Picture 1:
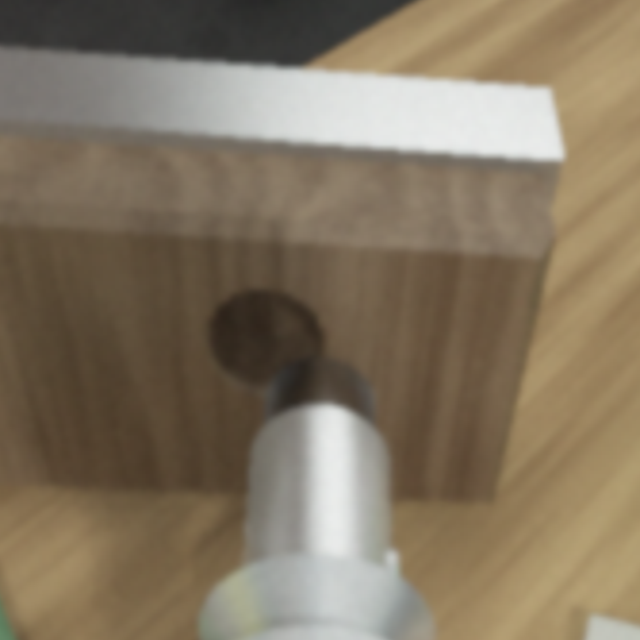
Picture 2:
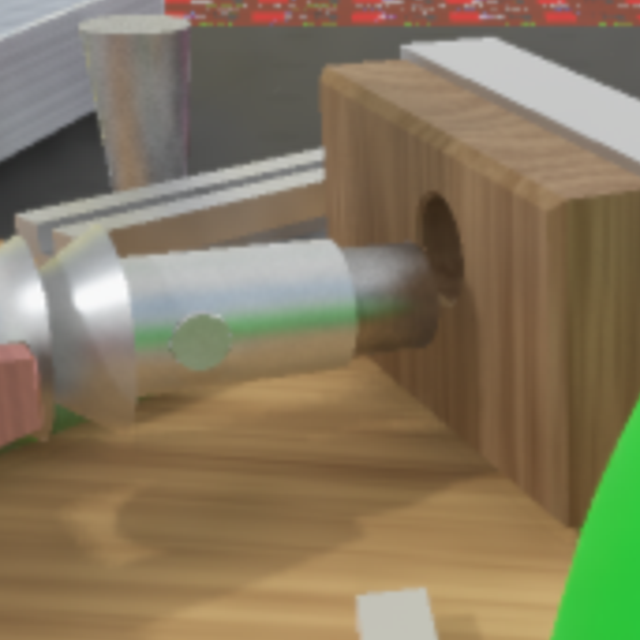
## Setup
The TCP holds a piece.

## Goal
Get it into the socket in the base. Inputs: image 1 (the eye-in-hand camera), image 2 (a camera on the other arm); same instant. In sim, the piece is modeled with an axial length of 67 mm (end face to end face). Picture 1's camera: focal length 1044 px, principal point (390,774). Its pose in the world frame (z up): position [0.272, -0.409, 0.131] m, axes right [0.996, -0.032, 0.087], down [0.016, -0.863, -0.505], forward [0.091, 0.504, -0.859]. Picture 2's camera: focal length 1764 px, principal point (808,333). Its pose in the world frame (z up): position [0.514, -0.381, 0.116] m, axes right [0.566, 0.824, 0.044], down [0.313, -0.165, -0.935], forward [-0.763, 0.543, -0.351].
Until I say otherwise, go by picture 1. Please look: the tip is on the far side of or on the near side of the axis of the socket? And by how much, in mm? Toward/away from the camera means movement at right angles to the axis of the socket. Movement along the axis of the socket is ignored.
3.8 mm to the far side
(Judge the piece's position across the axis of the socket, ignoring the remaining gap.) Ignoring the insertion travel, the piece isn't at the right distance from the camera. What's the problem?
It's too far from the camera.
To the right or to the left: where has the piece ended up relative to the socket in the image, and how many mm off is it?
To the right, 8.2 mm
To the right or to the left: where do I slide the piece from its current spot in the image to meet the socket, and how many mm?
To the left, 8.2 mm
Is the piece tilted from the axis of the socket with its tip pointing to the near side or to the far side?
Far side
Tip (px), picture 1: (320,402)
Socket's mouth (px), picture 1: (265,345)
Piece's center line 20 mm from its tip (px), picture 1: (319,497)
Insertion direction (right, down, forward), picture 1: [-0.03, -0.86, 0.50]
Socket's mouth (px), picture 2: (439,248)
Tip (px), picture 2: (419,294)
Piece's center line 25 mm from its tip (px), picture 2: (254,313)
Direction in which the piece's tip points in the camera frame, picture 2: [0.83, -0.12, 0.55]
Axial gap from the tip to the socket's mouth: 6.9 mm
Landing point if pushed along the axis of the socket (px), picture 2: (461,287)
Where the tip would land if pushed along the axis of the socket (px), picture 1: (320,370)
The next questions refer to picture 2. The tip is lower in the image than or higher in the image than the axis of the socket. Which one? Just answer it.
Lower
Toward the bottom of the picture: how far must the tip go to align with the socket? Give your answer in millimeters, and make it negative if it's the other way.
-6.5
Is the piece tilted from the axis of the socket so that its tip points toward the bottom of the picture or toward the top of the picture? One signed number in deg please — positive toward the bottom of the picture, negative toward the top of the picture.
3
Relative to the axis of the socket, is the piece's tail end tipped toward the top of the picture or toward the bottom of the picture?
Up
